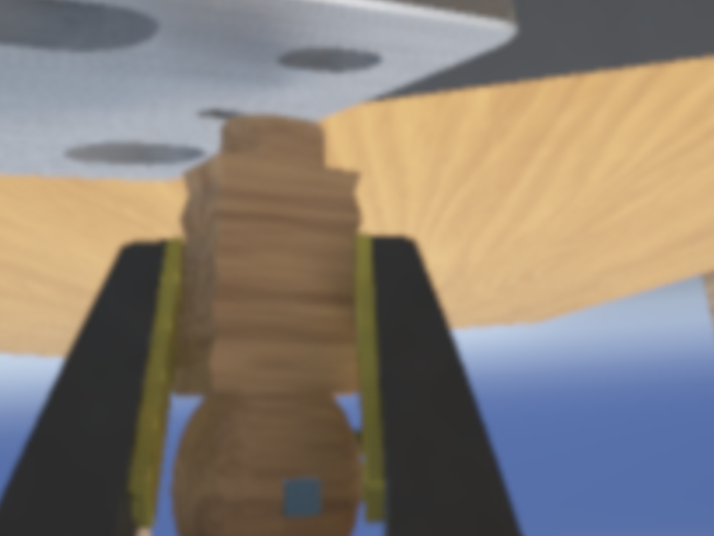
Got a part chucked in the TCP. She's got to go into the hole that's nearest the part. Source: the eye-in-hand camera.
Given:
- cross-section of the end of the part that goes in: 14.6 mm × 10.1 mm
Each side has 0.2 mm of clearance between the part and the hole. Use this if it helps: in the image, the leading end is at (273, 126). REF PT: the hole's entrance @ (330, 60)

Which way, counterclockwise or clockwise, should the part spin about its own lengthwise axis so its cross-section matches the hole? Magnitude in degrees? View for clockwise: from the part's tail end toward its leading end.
clockwise, 3 degrees

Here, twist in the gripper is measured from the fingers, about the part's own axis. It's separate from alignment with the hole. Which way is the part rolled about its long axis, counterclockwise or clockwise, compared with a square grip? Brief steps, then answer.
Across its leading end, its midline runs from (227, 119) to (316, 133)
Square in the fingers, that would run from (222, 127) to (323, 125)
So it's rolled about 31° clockwise
Answer: clockwise

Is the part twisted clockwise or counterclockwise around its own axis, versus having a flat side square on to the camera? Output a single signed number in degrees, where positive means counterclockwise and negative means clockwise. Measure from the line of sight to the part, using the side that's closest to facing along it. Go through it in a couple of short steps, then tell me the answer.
Across its leading end, its midline runs from (227, 119) to (316, 133)
Square to the camera, that would run from (222, 126) to (323, 126)
So it's rolled about 28° clockwise
Answer: -28

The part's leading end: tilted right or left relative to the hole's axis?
right

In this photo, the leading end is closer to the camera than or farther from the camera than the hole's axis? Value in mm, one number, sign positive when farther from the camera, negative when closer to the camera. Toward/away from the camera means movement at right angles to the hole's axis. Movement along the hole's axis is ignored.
5.7

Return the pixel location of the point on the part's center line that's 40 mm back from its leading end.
(267, 482)

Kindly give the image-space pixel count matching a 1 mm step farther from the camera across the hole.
2.1

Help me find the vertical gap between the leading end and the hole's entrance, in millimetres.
6.9 mm

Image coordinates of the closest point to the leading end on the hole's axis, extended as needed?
(333, 112)

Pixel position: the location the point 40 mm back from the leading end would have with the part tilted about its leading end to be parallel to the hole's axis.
(285, 480)

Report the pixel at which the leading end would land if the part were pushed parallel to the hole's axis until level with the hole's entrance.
(271, 75)

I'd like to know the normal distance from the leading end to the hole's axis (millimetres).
9.9 mm
